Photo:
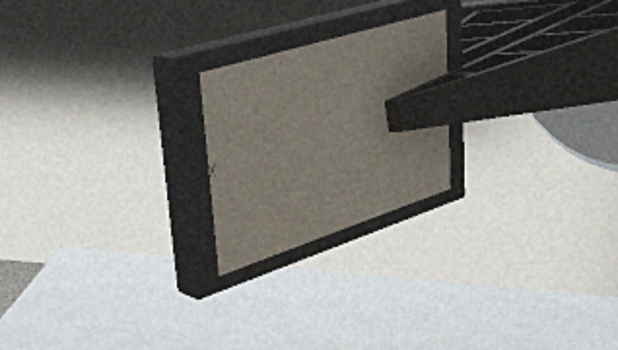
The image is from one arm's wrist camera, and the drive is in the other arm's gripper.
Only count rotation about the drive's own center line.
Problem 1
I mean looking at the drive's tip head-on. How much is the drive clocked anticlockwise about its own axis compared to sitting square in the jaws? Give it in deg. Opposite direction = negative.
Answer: -7
